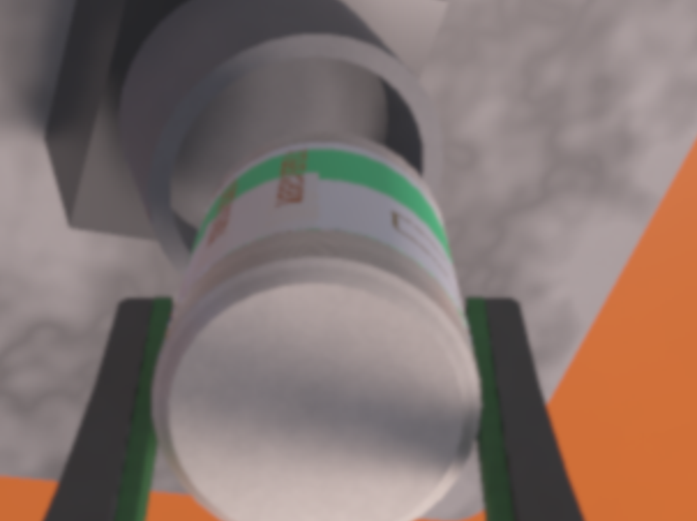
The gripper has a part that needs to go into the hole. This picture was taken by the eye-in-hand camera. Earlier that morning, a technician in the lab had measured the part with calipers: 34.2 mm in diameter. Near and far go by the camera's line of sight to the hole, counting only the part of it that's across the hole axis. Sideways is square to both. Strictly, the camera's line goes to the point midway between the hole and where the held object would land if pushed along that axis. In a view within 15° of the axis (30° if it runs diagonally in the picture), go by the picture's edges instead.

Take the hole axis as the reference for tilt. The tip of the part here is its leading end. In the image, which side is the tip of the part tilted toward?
Right

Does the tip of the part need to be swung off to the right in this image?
No.

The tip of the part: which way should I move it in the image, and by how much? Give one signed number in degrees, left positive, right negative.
10.9°

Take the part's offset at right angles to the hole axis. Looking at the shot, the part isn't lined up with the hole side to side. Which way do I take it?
Right

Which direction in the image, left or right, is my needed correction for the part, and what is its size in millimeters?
Right, 2 mm

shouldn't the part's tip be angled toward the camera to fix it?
yes

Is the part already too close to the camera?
No

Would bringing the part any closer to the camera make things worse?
No

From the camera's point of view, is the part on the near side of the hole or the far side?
The far side.
